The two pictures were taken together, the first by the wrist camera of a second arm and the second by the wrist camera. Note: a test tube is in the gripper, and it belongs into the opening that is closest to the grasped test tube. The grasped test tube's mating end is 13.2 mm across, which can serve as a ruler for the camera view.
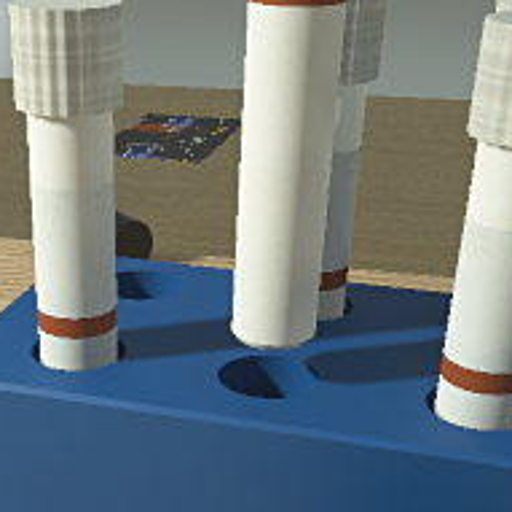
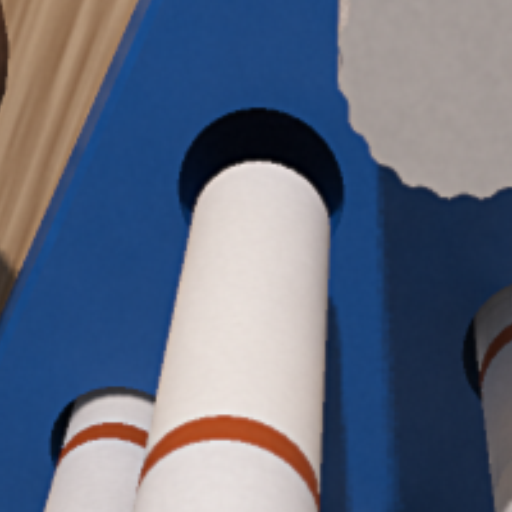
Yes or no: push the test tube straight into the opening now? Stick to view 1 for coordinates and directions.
Yes. It's lined up and straight, so slide it straight in.
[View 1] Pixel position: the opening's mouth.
(268, 376)
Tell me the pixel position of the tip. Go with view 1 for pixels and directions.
(273, 334)
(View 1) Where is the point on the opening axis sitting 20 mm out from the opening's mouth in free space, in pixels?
(276, 256)
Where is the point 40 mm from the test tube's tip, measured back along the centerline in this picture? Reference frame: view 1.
(292, 67)
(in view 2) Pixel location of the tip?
(261, 227)
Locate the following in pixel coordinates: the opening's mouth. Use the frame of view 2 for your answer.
(261, 194)
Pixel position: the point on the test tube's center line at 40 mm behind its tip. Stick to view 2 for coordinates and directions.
(236, 437)
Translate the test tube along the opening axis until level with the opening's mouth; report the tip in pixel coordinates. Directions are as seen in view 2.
(265, 199)
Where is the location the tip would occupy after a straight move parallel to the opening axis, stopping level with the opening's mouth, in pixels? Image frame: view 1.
(270, 374)
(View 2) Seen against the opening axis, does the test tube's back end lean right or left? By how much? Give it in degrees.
0°
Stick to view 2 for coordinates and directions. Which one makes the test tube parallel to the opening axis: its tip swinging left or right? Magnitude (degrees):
0°
